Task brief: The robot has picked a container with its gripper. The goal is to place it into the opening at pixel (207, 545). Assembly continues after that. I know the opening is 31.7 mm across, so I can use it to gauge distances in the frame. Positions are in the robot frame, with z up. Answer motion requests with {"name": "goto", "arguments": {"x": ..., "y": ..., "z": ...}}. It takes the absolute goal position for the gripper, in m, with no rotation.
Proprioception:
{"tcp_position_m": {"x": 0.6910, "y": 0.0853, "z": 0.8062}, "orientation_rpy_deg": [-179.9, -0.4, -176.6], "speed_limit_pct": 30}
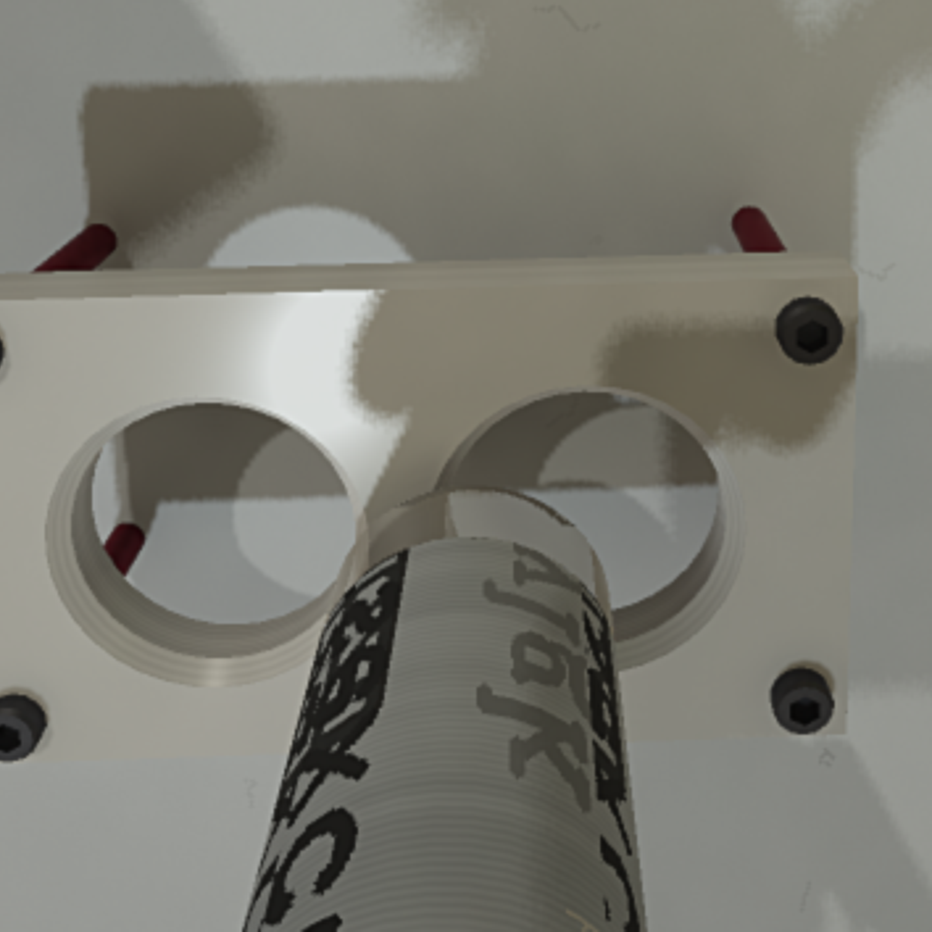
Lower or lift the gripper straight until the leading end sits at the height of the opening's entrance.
{"name": "goto", "arguments": {"x": 0.6910, "y": 0.0853, "z": 0.8047}}

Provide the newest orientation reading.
[-179.9, -0.4, -176.6]
